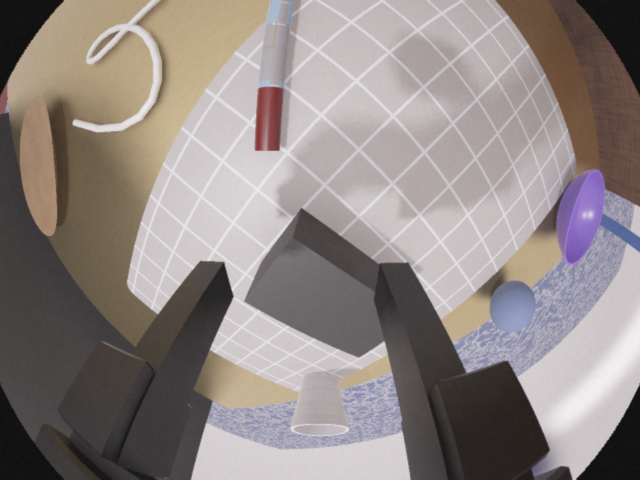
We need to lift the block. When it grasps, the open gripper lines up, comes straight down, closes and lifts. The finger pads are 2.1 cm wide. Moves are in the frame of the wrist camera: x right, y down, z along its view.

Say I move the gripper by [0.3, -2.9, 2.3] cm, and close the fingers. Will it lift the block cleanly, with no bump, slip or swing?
No

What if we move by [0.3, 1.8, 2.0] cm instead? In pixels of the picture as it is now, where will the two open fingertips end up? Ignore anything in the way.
[250, 304] and [371, 306]

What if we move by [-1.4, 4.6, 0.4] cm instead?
[217, 355] and [341, 365]
